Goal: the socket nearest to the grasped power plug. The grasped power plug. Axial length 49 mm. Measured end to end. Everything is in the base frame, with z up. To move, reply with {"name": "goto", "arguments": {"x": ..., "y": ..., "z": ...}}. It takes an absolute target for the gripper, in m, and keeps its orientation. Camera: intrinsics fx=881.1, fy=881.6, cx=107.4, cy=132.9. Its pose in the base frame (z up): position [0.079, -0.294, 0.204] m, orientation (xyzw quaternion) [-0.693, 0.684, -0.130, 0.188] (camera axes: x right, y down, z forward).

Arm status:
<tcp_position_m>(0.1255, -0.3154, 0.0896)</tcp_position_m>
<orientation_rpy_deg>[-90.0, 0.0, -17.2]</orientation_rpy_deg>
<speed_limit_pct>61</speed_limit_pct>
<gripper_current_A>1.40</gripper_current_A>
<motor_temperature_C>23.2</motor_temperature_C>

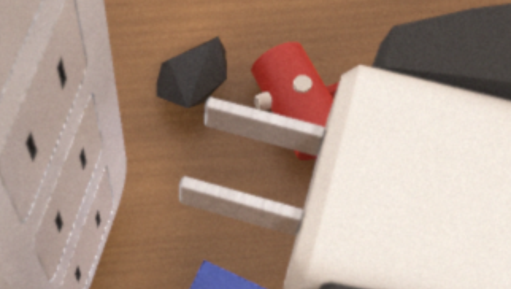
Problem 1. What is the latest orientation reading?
[-90.0, 0.0, -17.2]
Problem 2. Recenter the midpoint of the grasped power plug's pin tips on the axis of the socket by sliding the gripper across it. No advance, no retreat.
{"name": "goto", "arguments": {"x": 0.1255, "y": -0.3154, "z": 0.0896}}
